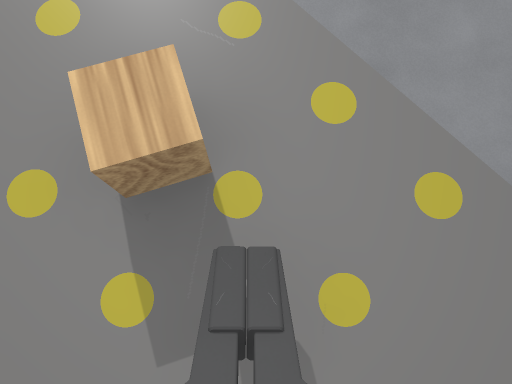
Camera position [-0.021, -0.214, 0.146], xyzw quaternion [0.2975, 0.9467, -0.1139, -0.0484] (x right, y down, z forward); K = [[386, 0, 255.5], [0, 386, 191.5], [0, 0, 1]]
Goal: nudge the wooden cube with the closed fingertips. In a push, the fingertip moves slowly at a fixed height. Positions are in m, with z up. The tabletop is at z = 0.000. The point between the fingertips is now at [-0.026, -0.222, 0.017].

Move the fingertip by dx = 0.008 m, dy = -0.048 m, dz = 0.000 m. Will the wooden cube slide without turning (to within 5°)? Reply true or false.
false
